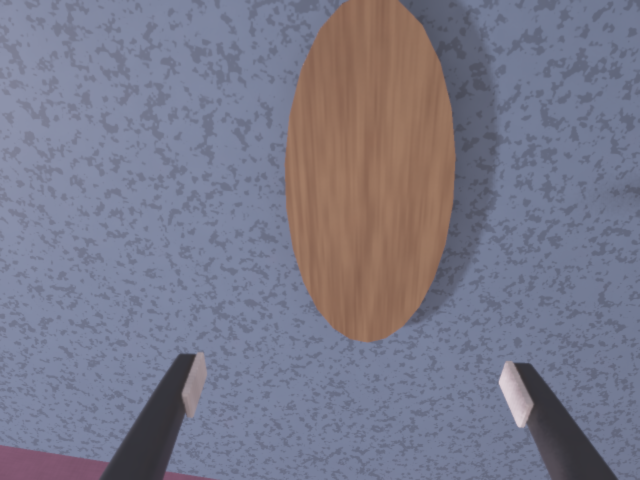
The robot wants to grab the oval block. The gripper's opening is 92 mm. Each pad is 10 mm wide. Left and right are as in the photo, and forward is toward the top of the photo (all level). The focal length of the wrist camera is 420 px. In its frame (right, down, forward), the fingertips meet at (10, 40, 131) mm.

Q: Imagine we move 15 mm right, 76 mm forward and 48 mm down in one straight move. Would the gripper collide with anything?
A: No.
